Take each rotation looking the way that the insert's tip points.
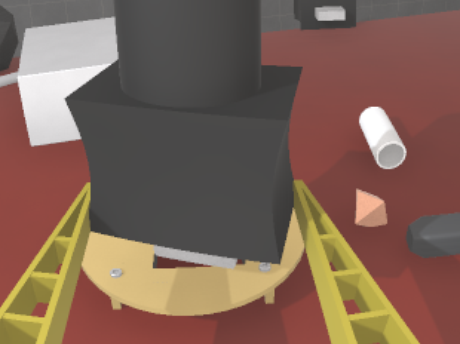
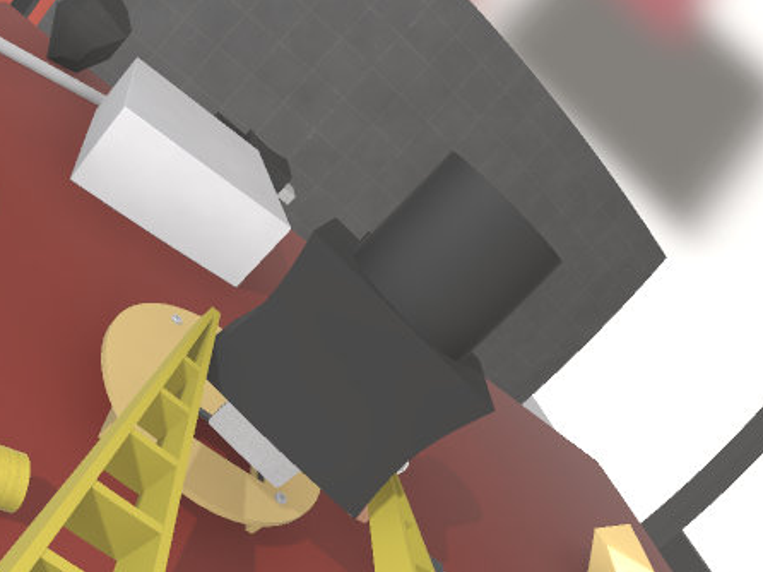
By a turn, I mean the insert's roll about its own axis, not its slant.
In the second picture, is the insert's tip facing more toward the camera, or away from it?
Away

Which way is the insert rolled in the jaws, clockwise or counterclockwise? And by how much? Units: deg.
Clockwise, 18°

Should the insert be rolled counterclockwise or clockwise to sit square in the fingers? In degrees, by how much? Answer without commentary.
Counterclockwise, 18°
